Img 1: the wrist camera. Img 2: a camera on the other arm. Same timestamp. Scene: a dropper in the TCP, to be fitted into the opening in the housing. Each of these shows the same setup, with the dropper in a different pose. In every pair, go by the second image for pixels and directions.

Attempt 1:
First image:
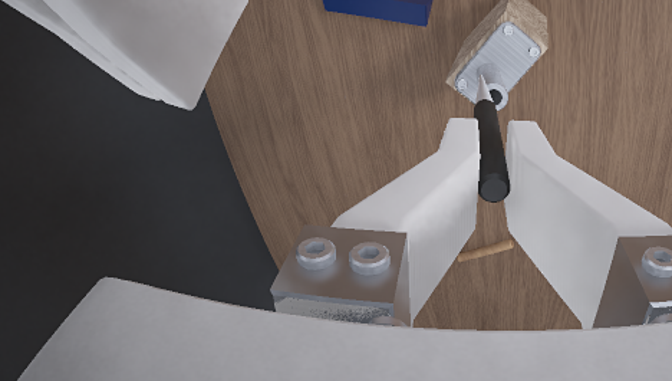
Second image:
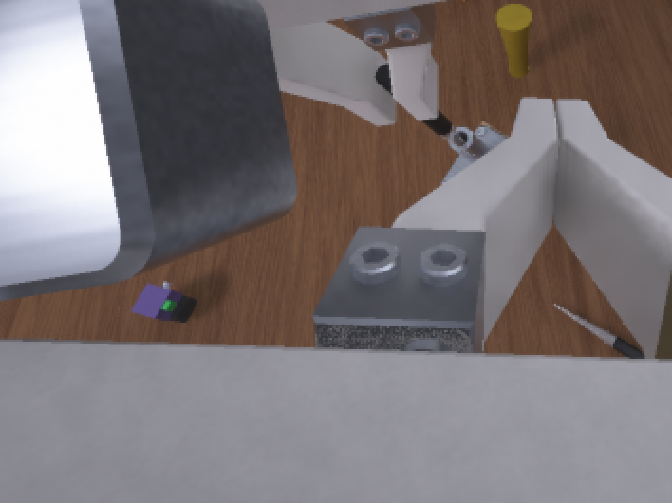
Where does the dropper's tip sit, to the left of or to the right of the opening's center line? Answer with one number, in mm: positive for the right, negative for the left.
+8

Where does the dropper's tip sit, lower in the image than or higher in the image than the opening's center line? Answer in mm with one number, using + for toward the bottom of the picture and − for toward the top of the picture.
+11

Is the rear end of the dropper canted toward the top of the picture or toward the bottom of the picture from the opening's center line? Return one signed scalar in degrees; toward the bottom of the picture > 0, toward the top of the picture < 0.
-2
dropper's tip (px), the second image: (472, 155)
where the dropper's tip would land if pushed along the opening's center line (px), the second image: (473, 155)

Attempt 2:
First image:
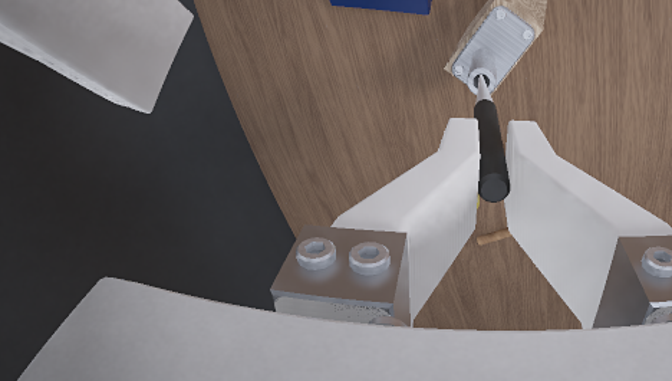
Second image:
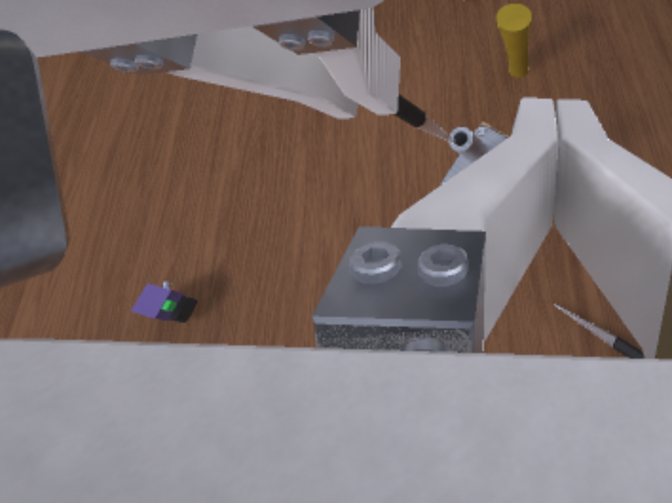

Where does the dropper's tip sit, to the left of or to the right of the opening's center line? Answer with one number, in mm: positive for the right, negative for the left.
0

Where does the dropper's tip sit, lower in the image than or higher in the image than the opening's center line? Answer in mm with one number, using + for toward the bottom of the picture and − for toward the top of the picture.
+5

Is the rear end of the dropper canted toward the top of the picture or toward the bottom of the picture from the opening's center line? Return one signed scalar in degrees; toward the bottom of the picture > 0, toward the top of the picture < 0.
0
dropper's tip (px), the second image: (457, 144)
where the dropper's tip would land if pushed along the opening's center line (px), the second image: (460, 147)
